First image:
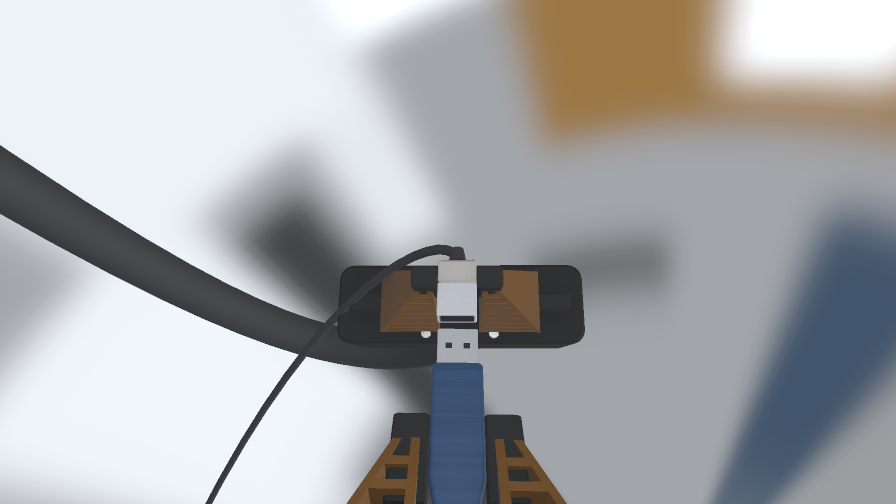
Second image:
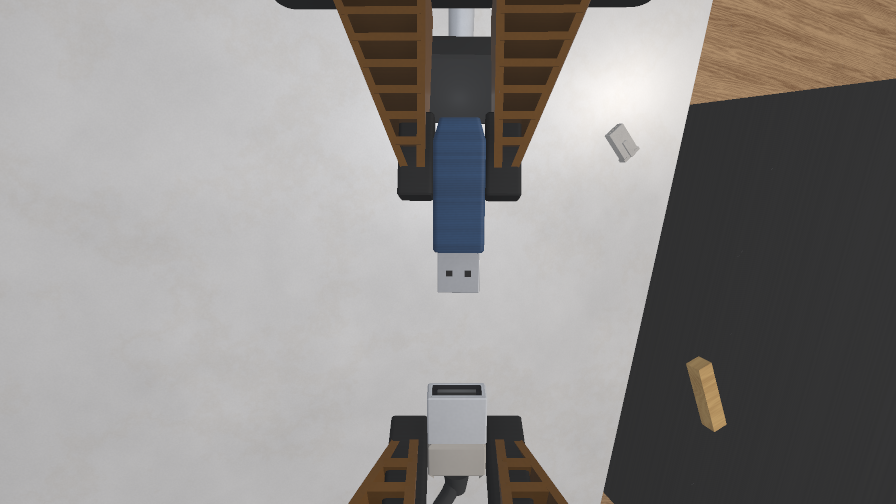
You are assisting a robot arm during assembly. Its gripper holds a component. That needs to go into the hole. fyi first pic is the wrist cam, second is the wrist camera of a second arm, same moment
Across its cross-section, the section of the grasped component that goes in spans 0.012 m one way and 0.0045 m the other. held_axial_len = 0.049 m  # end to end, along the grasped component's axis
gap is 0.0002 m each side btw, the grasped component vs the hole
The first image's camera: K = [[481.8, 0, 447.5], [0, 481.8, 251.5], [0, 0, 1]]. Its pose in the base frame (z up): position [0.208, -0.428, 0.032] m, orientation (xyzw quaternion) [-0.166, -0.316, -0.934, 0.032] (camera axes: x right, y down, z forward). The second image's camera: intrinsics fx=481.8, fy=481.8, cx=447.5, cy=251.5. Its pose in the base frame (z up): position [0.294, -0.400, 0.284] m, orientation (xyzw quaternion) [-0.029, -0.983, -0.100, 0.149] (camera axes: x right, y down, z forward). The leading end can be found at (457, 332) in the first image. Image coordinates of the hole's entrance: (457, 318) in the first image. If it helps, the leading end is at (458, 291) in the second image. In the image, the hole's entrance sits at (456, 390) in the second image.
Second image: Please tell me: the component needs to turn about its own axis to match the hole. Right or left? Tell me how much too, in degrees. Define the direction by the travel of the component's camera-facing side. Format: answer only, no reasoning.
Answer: right, 2°

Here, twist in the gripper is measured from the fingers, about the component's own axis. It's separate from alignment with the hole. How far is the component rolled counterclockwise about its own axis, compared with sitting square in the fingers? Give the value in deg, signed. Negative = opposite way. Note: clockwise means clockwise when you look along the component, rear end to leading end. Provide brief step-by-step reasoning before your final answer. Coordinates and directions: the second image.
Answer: Across its leading end, its midline runs from (437, 290) to (479, 291)
Square in the fingers, that would run from (437, 290) to (479, 291)
So it's rolled about 0°
Answer: 0

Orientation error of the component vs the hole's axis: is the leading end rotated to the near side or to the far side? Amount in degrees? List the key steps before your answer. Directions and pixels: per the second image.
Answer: If it were straight, the component would be seen about 69° from end-on
It's seen about 75° from end-on
Its rear end leans 75 - 69 = 6° to the far side, so its leading end points to the near side
Answer: near side, 6°

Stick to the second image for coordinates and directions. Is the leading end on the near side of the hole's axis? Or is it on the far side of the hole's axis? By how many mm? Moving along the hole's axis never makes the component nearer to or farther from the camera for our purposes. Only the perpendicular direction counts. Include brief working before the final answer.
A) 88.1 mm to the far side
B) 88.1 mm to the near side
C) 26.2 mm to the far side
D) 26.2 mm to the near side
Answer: The second image: leading end at (458, 291), hole at (456, 390)
The first image: leading end at (457, 332), hole at (457, 318)
Let g be the gap along the axis, d the offset away from the second image's camera, and s the offset to the right in the second image
s ≈ 0.2 mm
In the second image it looks 27.8 mm out along the axis: 0.84 g + 0.54 d = 27.8
In the first image it looks 4.0 mm out along the axis: 0.91 g - 0.41 d = 4.0
Solving: g = 16.2 mm, d = 26.2 mm
Answer: C
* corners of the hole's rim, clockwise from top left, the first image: (439, 316), (473, 316), (473, 321), (440, 321)
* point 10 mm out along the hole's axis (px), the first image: (456, 344)
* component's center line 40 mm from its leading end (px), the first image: (456, 472)
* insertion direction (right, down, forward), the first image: [0.02, -0.85, 0.53]
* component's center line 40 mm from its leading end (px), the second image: (459, 150)
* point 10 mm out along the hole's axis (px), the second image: (457, 354)
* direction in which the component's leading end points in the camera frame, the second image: [0.00, 0.98, 0.18]
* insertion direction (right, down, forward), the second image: [0.00, 0.96, 0.29]
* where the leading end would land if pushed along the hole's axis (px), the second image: (458, 341)
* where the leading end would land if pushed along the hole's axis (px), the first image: (457, 284)
